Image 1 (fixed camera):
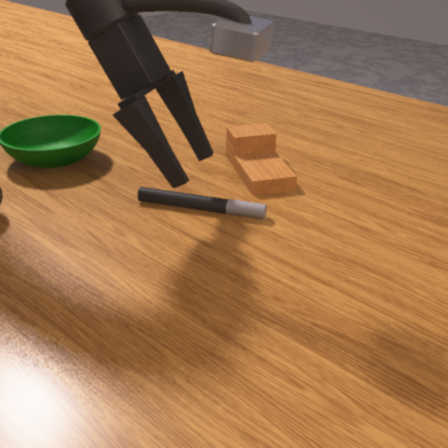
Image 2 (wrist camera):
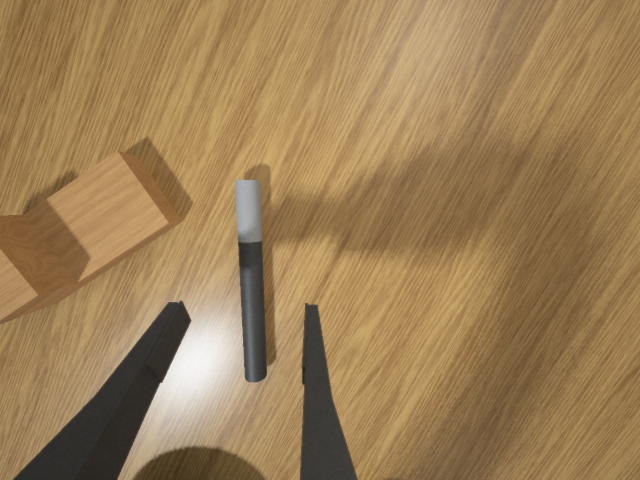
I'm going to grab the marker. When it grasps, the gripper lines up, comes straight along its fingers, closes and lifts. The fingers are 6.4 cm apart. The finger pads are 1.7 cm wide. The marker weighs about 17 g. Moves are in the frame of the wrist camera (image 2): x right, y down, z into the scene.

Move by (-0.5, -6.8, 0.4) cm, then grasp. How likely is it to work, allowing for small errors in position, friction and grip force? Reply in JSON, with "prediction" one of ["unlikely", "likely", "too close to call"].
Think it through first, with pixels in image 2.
Open fingertips: (181, 186) and (296, 189)
Their height above the table: 3.5 cm
Way in: clear.
Between the pads: nothing. They close 1.7 cm short of it.
Answer: {"prediction": "unlikely"}

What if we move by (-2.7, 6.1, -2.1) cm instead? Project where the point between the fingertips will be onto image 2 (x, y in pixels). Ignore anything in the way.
(174, 456)

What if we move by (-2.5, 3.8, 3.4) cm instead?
(224, 353)

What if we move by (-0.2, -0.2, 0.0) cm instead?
(242, 308)

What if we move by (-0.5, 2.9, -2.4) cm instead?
(220, 391)

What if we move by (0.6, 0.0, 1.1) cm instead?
(262, 306)

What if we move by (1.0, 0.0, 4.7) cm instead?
(279, 293)

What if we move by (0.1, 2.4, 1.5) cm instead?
(255, 343)

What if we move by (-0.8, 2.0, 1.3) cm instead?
(239, 338)
